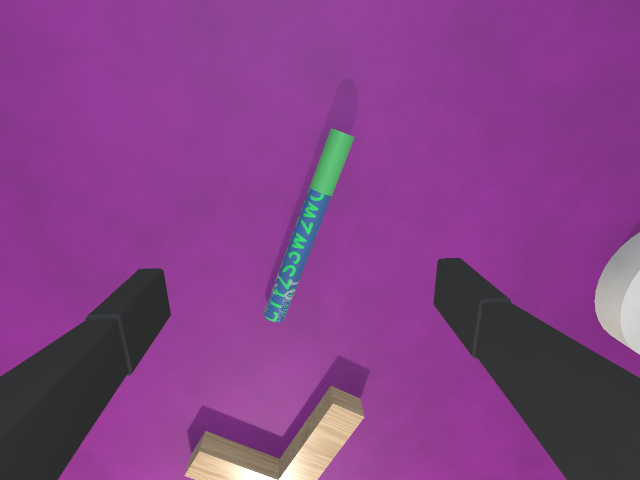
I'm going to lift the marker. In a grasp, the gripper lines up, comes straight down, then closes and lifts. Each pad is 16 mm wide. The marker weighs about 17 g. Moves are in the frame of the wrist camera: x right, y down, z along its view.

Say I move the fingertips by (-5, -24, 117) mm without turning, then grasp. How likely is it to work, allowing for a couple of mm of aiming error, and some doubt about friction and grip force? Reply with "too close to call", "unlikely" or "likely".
too close to call

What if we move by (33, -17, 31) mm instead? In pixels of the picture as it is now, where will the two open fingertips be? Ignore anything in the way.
(273, 243) and (485, 237)

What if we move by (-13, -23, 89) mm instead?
(209, 232) and (367, 227)

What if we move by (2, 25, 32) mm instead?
(203, 339) and (416, 329)

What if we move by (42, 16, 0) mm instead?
(287, 338) and (550, 326)

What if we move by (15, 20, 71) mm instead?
(249, 310) and (420, 303)

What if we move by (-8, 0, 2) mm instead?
(149, 291) and (412, 281)

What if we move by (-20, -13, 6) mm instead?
(119, 254) and (376, 245)
